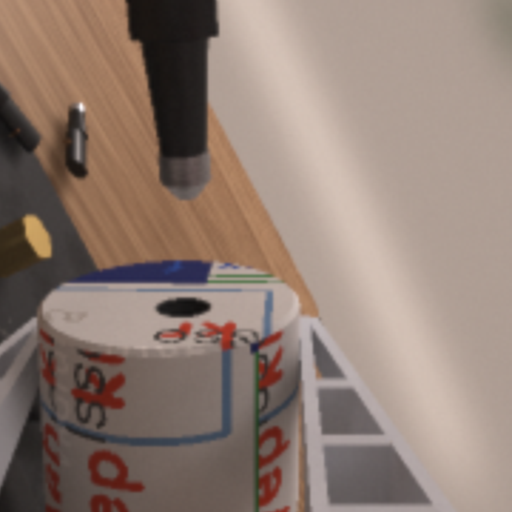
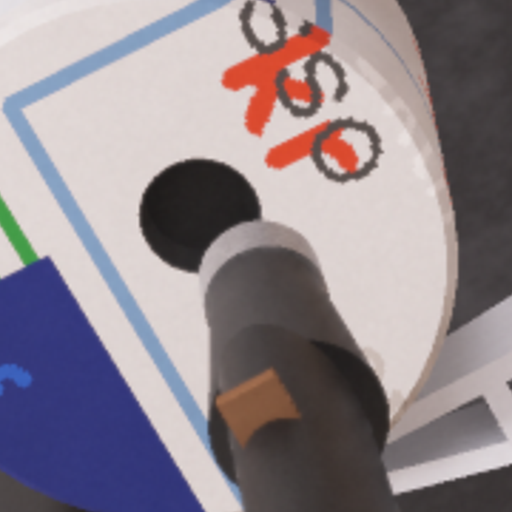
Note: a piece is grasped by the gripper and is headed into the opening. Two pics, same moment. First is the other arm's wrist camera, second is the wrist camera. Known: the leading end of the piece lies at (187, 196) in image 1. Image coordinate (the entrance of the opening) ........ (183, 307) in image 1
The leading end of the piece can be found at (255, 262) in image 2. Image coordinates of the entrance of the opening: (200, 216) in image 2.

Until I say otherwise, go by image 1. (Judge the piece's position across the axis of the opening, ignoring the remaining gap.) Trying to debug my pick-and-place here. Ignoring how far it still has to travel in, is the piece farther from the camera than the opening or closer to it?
Closer
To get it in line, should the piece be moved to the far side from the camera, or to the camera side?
To the far side from the camera, 7.0 mm.
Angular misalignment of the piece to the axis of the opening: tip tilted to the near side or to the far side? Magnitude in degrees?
Far side, 6°
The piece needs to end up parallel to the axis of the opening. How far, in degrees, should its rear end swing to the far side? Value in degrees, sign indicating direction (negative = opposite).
6
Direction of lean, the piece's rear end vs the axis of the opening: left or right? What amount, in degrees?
Left, 4°
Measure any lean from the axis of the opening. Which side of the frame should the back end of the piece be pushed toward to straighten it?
Right
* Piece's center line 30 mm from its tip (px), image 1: (173, 25)
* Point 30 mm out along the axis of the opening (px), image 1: (181, 150)
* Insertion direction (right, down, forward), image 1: [0.00, 0.99, 0.17]
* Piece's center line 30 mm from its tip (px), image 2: (303, 438)
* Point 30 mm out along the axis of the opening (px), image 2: (182, 360)
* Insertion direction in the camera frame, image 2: [-0.02, -0.37, 0.93]
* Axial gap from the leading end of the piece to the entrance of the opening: 2.29 cm
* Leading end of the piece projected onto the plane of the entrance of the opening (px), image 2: (260, 163)
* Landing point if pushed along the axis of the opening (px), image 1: (188, 321)
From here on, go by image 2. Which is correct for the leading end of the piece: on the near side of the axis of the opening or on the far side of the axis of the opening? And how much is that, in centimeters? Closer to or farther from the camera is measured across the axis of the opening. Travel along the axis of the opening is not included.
Near side, 0.53 cm
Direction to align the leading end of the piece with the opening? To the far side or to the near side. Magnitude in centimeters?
Far side, 0.53 cm
